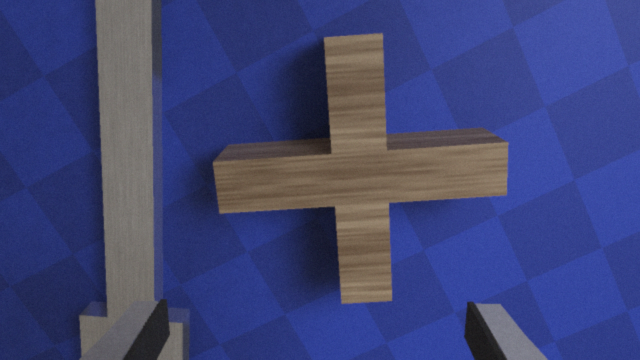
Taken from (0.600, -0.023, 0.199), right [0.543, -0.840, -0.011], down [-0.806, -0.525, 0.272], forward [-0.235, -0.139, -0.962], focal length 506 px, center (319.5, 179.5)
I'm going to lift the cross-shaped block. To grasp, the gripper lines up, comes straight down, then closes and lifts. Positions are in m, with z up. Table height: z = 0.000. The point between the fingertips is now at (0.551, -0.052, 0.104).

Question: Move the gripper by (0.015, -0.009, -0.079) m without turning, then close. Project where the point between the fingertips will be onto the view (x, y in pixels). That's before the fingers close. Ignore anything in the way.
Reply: (365, 181)

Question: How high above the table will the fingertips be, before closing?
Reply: 0.025 m

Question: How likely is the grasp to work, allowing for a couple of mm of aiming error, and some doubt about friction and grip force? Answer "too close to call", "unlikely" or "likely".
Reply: unlikely
